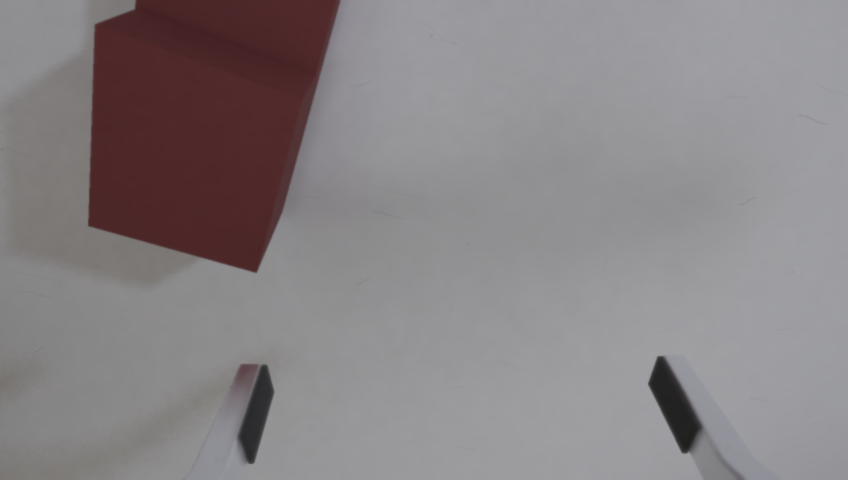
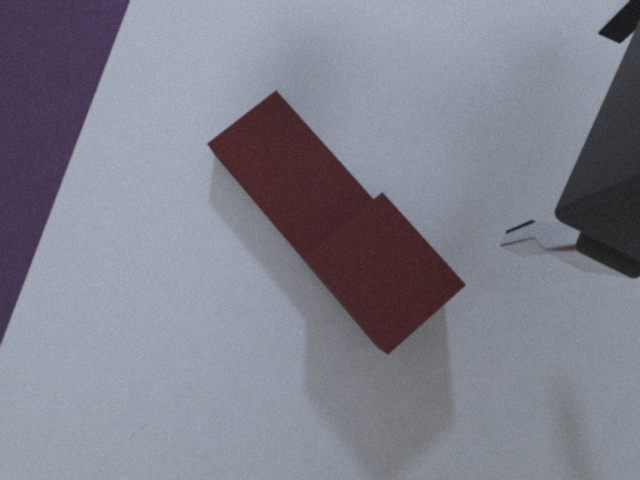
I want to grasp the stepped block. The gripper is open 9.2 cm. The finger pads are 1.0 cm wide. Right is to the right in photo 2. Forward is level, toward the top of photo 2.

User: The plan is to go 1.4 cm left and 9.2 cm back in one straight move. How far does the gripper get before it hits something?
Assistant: All the way
